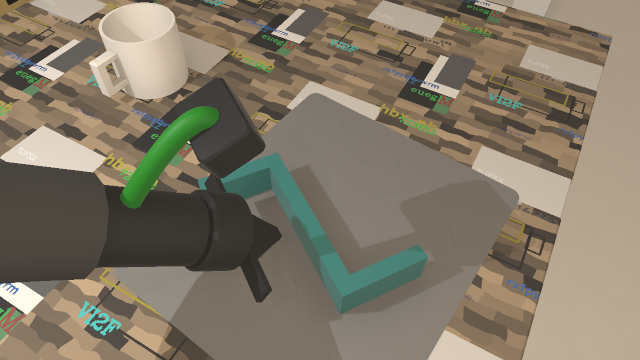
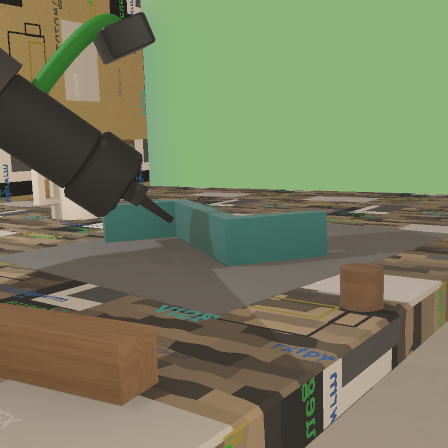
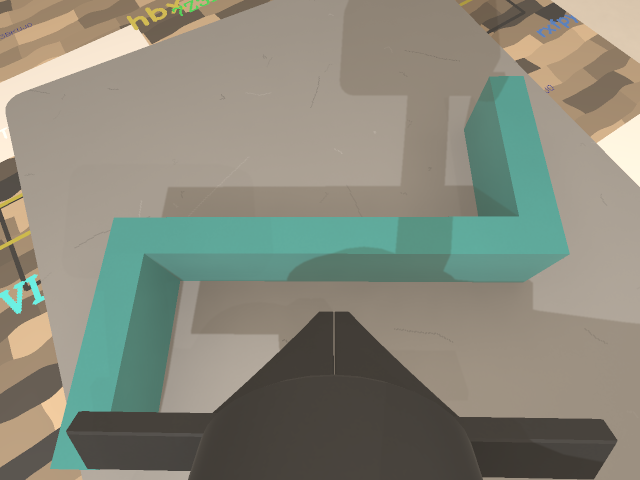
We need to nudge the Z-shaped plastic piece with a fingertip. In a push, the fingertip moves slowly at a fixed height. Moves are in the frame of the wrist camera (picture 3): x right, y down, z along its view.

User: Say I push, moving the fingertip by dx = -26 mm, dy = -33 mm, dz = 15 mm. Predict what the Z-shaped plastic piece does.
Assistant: It slides, and turns clockwise by about 10° (seen from above).
